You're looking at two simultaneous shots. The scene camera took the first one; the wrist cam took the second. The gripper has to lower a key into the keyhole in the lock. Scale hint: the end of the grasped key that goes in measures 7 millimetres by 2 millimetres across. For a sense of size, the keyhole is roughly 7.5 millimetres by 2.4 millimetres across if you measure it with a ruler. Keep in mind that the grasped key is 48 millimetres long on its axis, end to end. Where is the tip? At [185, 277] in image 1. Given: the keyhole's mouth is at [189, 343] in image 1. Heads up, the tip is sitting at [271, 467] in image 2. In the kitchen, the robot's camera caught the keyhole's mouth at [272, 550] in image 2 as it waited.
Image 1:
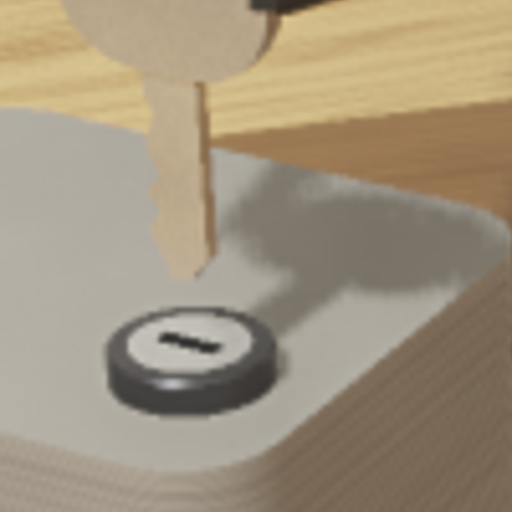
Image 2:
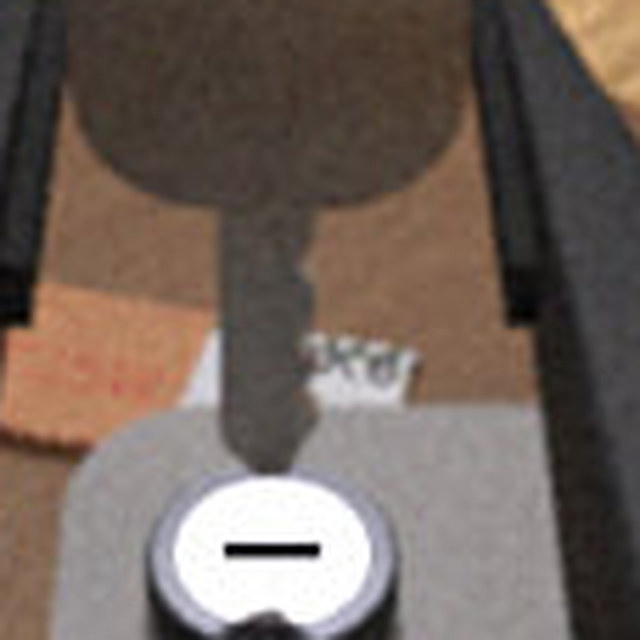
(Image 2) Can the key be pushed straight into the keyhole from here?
Yes. It's lined up and straight, so push it straight in.
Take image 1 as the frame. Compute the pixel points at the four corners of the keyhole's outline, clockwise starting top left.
[153, 340], [166, 331], [226, 346], [214, 355]
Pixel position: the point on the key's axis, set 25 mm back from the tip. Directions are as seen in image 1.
[169, 48]
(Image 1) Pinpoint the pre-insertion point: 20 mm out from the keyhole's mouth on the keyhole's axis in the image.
[176, 165]
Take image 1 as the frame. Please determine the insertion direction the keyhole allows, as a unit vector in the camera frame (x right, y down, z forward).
[0.02, 0.80, 0.60]
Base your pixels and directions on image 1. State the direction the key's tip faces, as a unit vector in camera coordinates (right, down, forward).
[0.01, 0.80, 0.60]
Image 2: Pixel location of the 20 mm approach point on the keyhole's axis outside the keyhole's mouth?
[272, 322]
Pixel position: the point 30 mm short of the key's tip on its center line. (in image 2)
[269, 103]
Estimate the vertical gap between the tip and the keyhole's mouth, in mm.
8 mm
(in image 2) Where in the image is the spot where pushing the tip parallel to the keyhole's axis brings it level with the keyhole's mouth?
[271, 551]
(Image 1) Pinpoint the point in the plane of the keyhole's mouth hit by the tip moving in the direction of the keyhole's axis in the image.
[190, 343]
